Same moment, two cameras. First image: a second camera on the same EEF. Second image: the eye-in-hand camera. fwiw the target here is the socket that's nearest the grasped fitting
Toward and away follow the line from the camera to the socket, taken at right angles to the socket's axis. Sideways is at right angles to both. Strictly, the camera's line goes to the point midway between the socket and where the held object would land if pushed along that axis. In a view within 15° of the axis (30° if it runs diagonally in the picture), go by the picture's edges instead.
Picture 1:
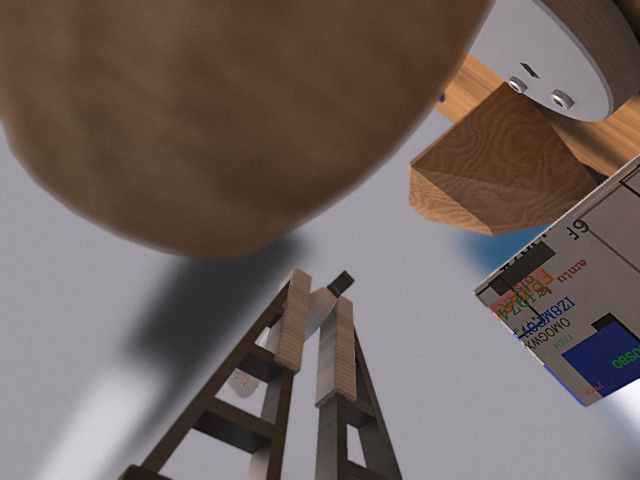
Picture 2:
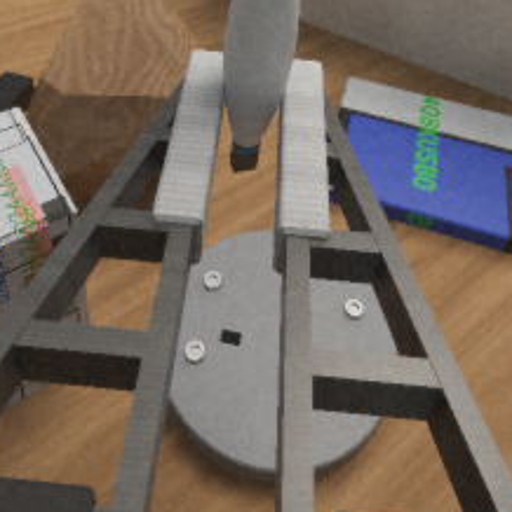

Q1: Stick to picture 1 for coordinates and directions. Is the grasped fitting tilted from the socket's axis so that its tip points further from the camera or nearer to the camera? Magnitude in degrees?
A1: 2° nearer

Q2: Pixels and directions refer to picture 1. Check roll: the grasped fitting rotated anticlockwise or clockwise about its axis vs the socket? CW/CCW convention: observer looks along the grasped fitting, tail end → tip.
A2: Anticlockwise

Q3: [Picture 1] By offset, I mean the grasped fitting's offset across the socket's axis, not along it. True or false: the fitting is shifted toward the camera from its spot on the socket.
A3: True

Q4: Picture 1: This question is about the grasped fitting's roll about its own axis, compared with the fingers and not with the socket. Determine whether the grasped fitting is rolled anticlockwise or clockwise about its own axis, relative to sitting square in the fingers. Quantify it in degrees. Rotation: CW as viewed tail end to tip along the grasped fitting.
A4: Unclear from this view: somewhere between 2° clockwise and 29° anticlockwise. I'd look again from closer, or from another side.

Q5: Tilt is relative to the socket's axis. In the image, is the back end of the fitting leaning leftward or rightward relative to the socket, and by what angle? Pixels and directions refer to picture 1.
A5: Leftward, 3°

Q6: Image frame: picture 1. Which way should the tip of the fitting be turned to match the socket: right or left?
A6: Left

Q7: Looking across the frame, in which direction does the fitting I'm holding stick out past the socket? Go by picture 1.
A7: To the right.

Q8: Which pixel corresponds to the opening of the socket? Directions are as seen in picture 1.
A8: [529, 70]

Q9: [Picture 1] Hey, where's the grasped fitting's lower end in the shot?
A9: [348, 276]

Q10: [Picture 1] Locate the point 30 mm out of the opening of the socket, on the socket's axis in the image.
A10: [417, 189]

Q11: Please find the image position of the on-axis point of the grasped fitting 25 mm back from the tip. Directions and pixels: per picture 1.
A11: [290, 330]

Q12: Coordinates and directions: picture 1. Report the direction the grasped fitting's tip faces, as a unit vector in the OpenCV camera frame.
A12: [0.61, -0.65, -0.45]

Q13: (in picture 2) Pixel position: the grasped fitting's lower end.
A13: [242, 166]

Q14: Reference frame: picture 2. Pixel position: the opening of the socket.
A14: [230, 337]

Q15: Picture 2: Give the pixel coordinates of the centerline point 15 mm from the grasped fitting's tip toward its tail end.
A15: [253, 91]

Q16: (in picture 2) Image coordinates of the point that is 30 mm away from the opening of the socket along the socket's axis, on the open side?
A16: [239, 247]

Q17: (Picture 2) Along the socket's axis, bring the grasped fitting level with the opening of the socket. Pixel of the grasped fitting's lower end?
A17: [225, 358]

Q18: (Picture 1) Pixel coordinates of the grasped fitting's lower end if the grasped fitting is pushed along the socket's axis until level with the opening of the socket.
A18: [543, 74]

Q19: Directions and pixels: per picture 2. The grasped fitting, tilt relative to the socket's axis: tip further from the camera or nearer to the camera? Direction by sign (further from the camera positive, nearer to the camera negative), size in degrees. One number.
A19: -3

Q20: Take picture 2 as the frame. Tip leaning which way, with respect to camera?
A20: Toward the camera.
